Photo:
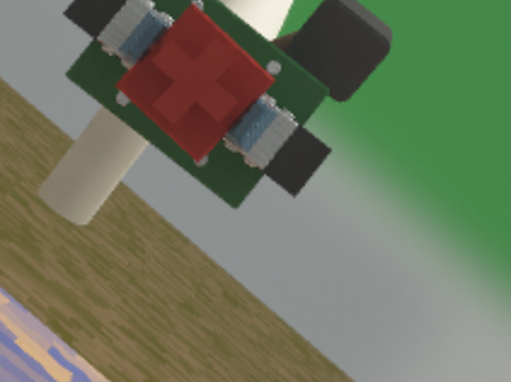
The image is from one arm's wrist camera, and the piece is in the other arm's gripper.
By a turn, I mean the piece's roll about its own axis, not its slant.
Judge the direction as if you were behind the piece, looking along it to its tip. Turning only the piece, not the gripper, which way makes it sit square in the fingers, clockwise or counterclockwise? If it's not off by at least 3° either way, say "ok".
Clockwise
